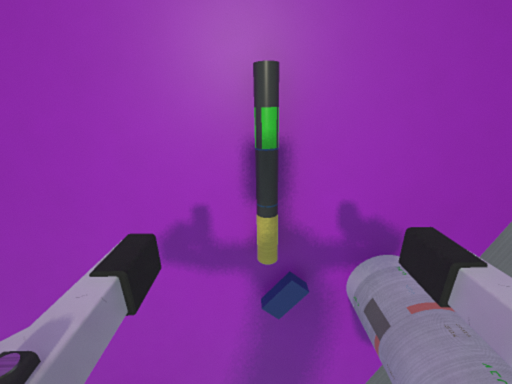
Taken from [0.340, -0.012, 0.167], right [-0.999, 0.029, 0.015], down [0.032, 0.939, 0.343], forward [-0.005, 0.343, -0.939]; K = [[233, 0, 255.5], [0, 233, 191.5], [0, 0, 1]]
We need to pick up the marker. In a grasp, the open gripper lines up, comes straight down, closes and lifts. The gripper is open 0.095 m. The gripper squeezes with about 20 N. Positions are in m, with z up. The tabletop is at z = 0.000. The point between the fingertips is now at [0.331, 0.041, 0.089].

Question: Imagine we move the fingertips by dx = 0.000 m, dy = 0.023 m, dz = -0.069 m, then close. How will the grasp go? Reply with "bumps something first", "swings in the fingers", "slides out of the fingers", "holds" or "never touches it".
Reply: never touches it

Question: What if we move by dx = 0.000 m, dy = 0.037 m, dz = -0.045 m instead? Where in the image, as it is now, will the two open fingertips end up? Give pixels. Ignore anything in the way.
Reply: [196, 260] and [347, 256]

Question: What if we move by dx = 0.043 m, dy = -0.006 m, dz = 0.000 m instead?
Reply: [45, 240] and [293, 234]

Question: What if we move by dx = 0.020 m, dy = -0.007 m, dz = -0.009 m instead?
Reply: [117, 225] and [344, 219]
